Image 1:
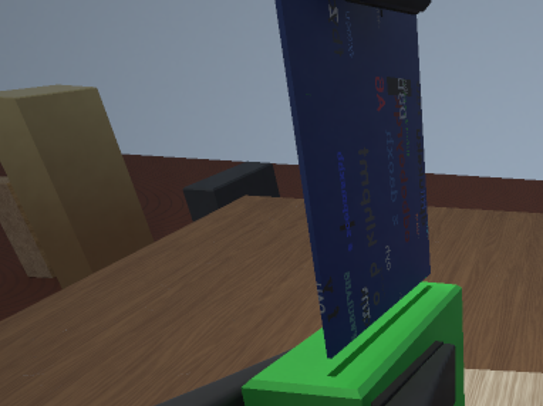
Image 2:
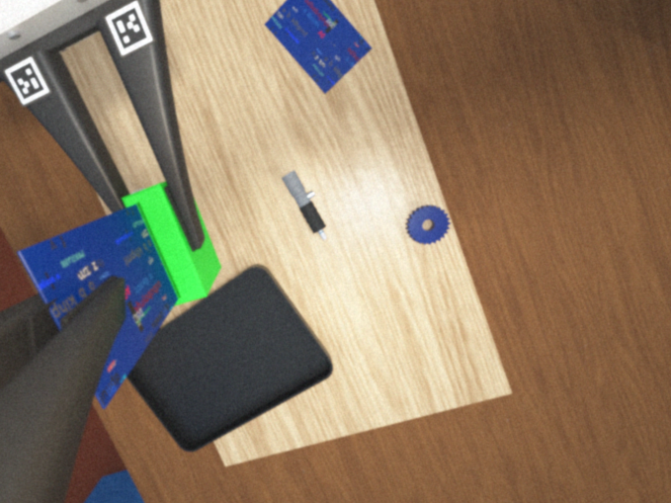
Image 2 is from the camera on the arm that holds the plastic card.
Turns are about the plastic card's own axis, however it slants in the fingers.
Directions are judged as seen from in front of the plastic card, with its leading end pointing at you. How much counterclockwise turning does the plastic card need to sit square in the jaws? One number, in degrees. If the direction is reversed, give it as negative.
24
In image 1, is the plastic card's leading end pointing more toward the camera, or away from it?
away
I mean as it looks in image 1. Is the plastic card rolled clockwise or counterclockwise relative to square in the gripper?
counterclockwise
